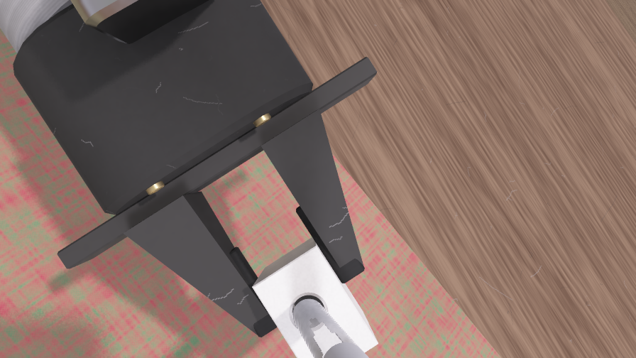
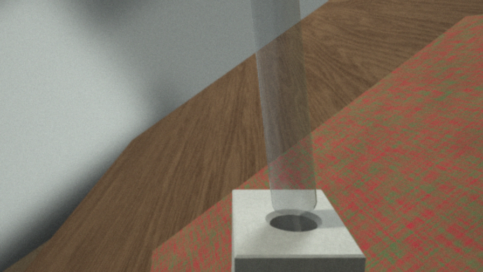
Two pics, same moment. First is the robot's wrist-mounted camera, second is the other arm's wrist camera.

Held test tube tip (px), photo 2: (294, 208)
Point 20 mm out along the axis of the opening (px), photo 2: (297, 118)
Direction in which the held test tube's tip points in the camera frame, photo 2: [0.11, 0.98, 0.13]
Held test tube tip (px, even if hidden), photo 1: (308, 314)
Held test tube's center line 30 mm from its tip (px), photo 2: (279, 52)

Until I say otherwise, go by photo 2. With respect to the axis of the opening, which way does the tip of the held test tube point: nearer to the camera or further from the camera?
Nearer

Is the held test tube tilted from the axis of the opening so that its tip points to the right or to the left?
Right
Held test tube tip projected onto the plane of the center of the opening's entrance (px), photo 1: (308, 312)
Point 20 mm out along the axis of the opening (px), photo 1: (308, 328)
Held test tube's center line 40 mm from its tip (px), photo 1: (335, 352)
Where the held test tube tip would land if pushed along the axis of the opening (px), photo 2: (294, 219)
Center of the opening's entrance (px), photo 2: (293, 219)
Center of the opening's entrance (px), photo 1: (308, 312)

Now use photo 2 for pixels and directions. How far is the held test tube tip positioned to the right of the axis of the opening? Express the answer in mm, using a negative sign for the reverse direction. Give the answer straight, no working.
0.2
